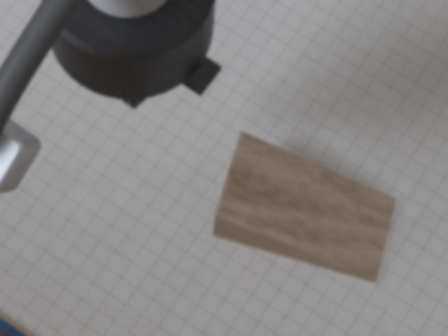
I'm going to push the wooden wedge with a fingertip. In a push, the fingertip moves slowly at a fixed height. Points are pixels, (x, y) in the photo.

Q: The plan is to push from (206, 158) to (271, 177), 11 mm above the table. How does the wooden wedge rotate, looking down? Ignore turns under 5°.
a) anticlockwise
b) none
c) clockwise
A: c
